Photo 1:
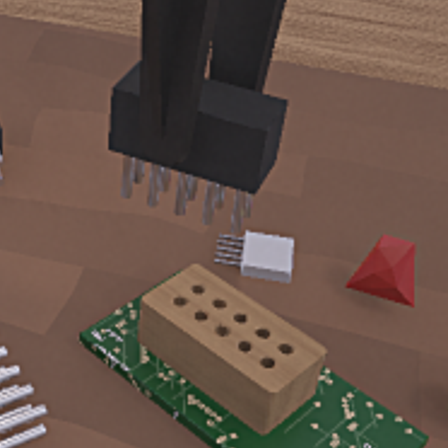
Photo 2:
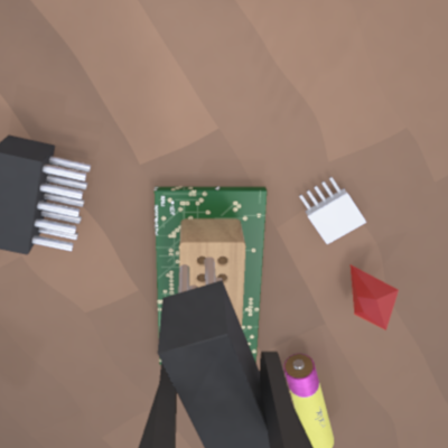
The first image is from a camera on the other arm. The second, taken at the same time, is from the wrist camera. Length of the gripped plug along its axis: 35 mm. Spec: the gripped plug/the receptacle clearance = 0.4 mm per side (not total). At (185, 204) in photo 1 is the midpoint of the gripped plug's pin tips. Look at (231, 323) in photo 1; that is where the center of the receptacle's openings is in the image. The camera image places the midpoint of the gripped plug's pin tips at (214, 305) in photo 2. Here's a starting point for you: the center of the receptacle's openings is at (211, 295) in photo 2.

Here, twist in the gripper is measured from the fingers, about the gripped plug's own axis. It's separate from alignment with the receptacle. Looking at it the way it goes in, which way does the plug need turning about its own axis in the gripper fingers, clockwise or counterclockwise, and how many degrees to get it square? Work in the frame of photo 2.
20° clockwise

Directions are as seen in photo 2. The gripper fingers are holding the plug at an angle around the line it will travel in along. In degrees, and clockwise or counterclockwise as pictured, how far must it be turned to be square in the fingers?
20 degrees, clockwise

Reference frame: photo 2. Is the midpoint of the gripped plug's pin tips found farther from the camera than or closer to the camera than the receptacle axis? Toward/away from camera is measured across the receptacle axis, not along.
Closer

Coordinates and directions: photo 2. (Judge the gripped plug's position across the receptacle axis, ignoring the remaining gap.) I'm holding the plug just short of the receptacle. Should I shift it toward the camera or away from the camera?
I should shift it away from the camera.

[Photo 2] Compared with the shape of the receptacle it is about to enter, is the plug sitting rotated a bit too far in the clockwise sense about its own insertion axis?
No

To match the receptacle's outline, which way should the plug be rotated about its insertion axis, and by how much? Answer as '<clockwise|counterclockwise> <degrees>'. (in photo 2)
clockwise 20
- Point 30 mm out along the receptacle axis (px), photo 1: (247, 240)
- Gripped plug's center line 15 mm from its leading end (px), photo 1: (191, 159)
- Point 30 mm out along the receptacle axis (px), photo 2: (215, 357)
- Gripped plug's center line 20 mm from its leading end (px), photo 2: (217, 357)
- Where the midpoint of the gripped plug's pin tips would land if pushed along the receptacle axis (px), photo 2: (210, 249)
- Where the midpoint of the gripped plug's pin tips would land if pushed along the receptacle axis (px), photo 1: (173, 286)

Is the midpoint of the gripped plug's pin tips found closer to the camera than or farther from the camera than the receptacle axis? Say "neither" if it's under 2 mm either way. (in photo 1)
Farther
